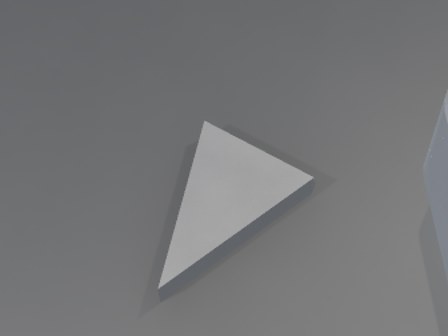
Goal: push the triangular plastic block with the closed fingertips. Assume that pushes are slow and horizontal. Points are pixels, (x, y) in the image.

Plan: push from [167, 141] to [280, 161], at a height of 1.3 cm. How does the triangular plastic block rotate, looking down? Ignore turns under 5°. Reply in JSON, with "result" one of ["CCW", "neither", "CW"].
{"result": "CW"}
